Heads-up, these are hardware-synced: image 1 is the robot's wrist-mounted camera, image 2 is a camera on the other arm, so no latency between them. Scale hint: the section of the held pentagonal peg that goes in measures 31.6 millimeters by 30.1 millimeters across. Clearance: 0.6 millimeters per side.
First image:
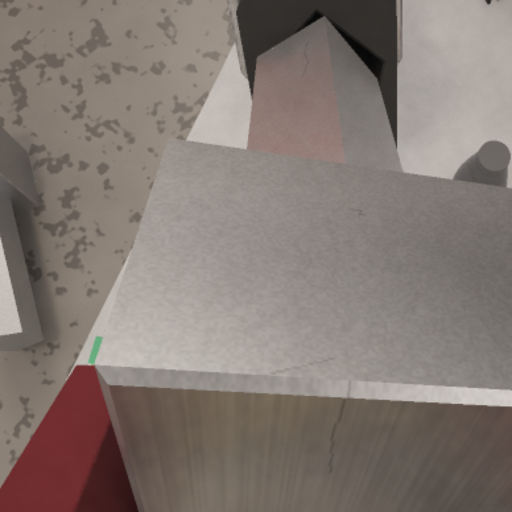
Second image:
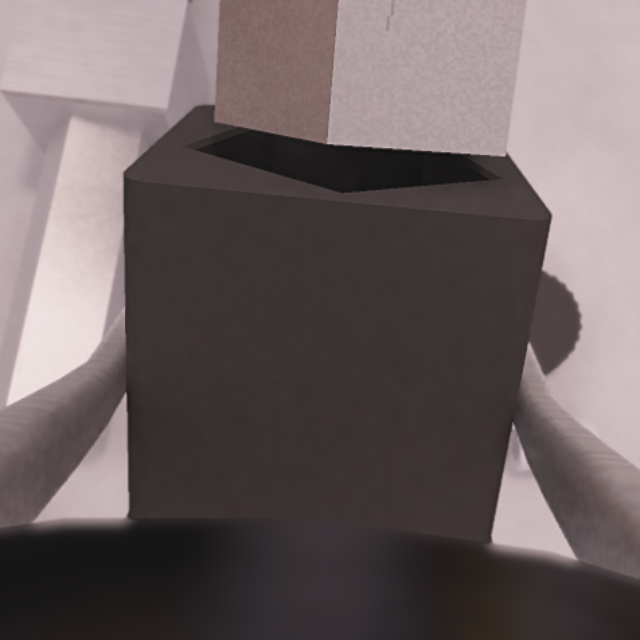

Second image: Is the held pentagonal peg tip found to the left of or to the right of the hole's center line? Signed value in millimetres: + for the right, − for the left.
2.2
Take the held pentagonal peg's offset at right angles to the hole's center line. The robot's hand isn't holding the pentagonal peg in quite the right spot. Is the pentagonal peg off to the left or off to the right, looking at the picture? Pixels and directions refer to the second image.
It's off to the right.
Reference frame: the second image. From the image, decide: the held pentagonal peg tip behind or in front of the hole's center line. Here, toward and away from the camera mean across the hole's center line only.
in front
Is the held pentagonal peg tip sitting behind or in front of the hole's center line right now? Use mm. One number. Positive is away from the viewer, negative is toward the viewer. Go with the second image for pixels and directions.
-1.0
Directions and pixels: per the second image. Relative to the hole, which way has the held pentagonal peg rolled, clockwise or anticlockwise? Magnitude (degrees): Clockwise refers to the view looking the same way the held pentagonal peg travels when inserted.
14° clockwise
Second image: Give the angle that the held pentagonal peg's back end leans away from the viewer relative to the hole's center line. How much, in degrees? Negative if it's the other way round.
7
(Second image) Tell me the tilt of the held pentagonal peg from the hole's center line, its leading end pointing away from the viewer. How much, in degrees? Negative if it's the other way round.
-7
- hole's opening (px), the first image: (324,90)
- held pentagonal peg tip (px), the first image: (316,89)
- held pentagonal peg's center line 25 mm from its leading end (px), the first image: (319,131)
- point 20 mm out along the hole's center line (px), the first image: (326,111)
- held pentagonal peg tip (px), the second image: (366,136)
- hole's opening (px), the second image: (345,151)
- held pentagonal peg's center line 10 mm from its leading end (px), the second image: (375,42)
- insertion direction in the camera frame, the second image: [-0.11, 0.91, 0.39]
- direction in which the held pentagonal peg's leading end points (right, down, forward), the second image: [-0.10, 0.96, 0.27]
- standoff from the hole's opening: 2.1 mm
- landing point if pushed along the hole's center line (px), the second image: (364,155)
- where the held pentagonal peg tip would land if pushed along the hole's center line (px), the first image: (315,87)
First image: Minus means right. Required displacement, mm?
-2.2 mm
